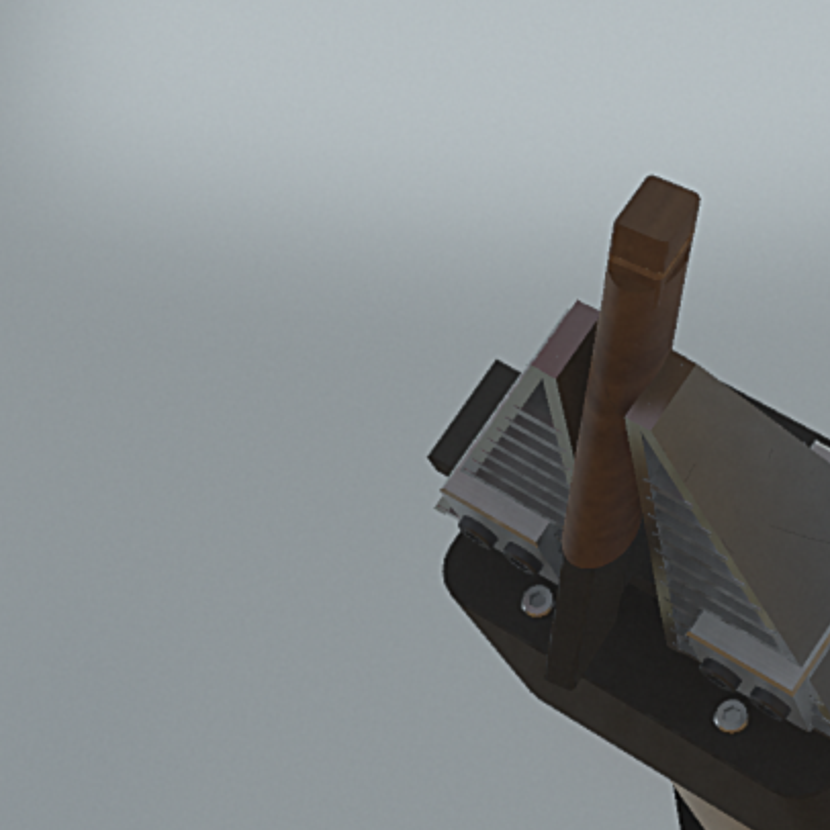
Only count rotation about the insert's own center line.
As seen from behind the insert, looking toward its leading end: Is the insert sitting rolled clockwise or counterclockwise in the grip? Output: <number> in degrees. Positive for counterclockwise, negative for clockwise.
-12.2

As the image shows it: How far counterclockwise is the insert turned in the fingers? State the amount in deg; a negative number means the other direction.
+12.2

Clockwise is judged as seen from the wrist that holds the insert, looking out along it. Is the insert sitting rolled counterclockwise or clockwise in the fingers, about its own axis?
clockwise
